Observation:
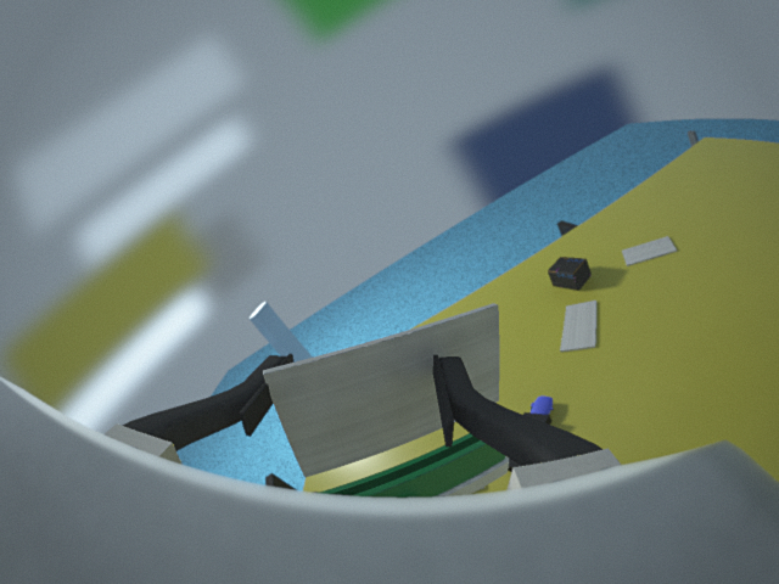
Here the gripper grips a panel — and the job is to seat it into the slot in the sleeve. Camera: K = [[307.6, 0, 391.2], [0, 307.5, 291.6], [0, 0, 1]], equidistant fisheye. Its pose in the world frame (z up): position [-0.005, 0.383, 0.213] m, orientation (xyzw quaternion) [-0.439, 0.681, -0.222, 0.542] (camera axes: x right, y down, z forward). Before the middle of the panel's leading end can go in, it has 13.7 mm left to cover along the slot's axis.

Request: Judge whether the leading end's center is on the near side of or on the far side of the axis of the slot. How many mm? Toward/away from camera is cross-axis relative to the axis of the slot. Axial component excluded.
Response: 0 mm

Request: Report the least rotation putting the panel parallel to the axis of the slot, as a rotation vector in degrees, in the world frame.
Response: [0, 0, 0]

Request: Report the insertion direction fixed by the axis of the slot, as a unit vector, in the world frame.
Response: [-0.11, 0.42, -0.90]

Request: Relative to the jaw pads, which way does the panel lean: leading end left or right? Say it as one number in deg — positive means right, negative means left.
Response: 7

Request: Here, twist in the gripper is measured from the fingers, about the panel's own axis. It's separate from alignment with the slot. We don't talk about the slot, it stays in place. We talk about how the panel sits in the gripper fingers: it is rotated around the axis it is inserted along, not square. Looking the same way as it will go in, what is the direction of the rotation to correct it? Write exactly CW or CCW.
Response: CW

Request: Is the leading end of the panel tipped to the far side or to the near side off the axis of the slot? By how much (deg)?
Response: 0 degrees

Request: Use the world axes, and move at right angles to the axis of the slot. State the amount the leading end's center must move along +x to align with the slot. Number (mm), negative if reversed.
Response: 0

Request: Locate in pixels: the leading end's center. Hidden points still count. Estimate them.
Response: [410, 439]

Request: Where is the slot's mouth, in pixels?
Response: [413, 467]

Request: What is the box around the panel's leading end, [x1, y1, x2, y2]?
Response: [305, 399, 497, 477]

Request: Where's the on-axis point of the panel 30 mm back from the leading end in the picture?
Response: [397, 354]

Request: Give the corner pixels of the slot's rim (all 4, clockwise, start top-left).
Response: [312, 498], [492, 425], [498, 430], [315, 506]

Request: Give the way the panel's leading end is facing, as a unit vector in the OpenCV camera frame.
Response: [0.14, 0.96, 0.25]

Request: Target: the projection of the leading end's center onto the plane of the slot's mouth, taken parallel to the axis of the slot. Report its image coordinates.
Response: [414, 468]
